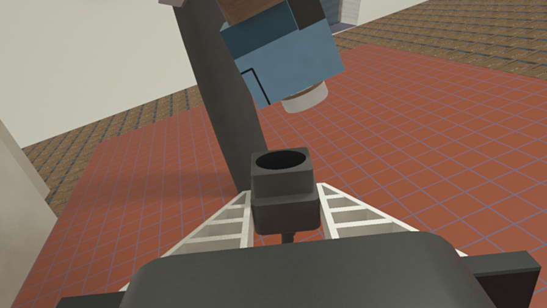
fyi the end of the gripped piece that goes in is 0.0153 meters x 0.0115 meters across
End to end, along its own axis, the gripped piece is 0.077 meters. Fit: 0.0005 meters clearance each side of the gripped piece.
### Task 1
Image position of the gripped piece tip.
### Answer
(307, 102)

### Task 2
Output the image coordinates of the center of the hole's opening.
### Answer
(280, 159)

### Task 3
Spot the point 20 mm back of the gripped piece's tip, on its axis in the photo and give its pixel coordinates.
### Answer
(282, 46)

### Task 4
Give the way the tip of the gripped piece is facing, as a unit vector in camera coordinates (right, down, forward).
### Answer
[0.42, 0.79, 0.45]

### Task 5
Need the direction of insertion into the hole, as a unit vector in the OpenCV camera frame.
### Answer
[0.09, 0.88, 0.47]

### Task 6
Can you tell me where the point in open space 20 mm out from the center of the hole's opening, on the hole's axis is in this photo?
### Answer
(274, 99)

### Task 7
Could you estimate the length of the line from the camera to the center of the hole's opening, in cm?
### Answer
11.5 cm

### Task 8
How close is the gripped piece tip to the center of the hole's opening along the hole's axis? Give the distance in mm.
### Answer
13.6 mm

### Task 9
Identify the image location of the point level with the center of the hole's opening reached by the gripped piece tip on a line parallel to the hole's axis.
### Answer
(309, 139)

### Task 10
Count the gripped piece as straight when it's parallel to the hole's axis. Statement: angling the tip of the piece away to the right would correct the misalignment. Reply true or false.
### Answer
false

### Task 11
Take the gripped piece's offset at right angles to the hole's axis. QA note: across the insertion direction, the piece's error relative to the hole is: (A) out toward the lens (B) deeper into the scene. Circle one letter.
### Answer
B

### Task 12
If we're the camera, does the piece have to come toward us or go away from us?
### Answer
toward us
